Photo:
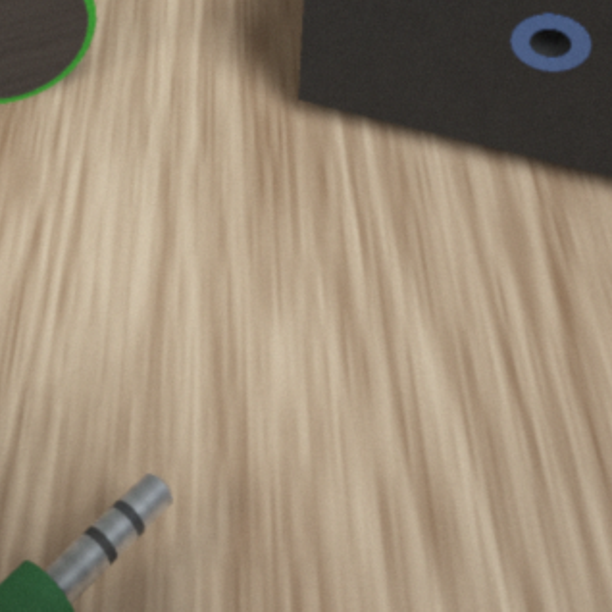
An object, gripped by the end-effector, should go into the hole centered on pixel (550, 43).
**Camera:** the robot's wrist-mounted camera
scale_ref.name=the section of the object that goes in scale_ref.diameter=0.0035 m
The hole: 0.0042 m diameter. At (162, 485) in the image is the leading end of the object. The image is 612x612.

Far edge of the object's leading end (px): (160, 491)
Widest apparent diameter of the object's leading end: 28 px
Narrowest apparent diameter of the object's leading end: 11 px
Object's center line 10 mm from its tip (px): (84, 561)
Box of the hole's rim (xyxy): [529, 28, 571, 57]
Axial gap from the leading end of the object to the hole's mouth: 59.5 mm
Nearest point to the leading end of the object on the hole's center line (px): (403, 545)
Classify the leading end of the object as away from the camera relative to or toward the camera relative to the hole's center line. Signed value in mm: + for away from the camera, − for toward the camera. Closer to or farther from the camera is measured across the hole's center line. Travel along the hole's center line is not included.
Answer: 10.9
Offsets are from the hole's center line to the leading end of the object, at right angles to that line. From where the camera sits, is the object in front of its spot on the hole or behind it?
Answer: behind
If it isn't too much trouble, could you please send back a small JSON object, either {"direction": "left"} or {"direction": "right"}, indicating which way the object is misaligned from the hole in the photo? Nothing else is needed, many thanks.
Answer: {"direction": "left"}
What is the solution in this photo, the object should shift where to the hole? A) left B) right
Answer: B
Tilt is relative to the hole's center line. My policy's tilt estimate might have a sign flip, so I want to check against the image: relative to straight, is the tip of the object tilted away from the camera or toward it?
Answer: The tip is tilted away from the camera.
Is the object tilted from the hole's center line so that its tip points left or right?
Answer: Right
